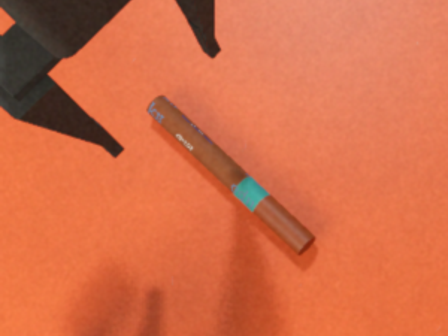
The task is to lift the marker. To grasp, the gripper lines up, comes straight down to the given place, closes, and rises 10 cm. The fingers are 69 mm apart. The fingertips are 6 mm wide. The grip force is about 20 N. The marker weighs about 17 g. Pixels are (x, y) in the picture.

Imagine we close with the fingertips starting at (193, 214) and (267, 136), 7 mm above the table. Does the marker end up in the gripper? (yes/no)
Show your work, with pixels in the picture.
Way in: clear.
The fingers overlap it by 9 mm from their tips.
Width at the pads: 15 mm
Once gripped, the pads press on it head-on.
Weight: about 17 g
Center of mass: (230, 173), 0 mm horizontally from the middle of where it's gripped
The pads can hold that.
Answer: yes
